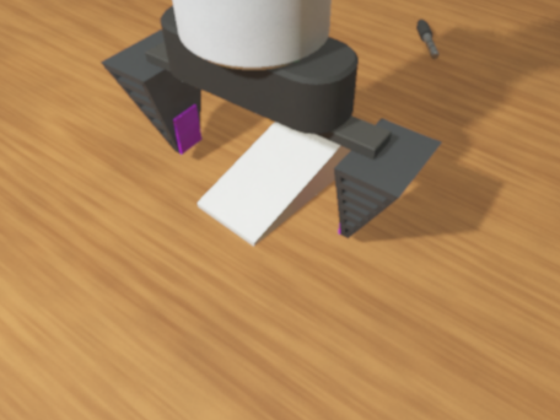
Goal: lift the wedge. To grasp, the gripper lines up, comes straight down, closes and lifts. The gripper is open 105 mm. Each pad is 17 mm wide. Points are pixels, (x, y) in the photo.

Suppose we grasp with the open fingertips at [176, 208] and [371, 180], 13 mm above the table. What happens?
It slips out as the fingers close.
